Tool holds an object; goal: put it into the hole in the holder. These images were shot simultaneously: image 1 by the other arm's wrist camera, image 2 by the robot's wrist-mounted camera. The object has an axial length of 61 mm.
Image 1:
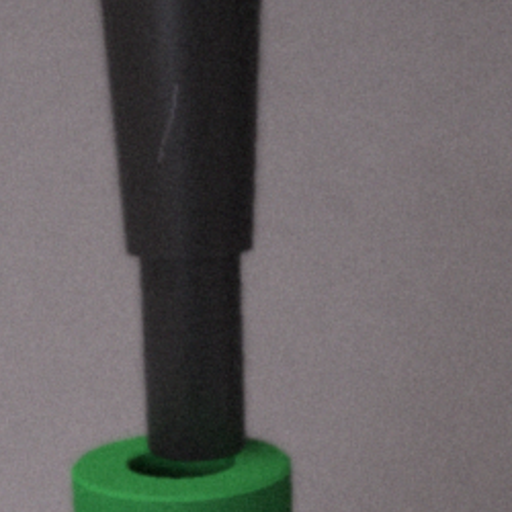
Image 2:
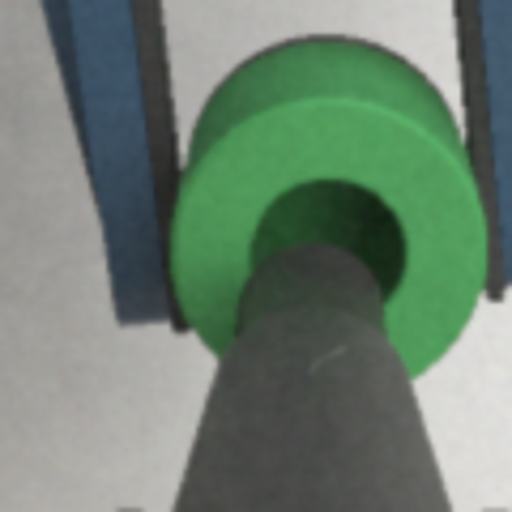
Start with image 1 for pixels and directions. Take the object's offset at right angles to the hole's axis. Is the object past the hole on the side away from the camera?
Yes
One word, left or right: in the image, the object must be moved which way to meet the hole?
left
